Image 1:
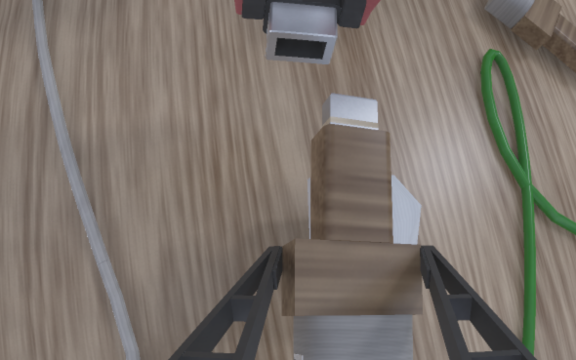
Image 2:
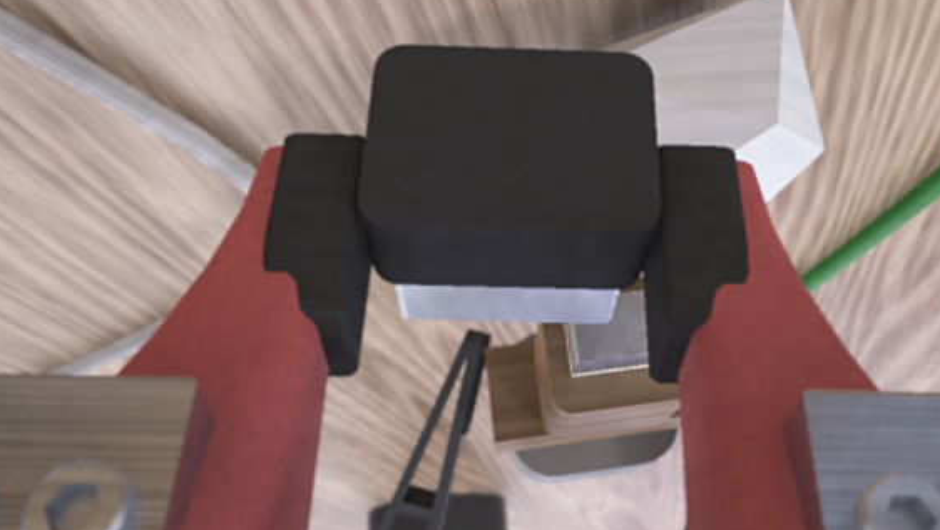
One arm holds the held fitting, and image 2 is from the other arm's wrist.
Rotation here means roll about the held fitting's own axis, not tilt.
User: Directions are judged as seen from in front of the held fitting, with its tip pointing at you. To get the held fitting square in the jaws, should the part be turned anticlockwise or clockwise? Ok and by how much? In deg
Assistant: clockwise, 21 deg
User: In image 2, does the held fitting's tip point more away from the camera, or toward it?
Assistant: toward
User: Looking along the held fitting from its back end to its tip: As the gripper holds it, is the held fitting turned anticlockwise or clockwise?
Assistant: clockwise
